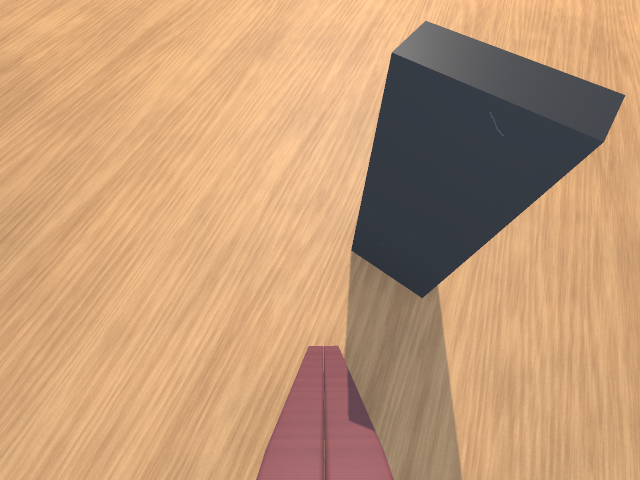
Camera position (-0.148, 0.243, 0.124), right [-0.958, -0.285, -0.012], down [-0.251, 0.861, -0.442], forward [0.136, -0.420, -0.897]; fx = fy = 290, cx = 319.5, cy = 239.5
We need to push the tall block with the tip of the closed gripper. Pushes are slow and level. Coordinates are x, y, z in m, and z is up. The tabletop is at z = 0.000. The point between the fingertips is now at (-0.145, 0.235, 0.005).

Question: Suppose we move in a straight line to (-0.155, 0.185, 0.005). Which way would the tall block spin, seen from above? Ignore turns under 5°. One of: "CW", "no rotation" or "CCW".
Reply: CW

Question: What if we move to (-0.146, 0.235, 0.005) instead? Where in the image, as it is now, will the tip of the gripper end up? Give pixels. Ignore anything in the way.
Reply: (325, 357)

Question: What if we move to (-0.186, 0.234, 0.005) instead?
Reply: (433, 389)

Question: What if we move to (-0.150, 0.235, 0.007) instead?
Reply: (336, 360)
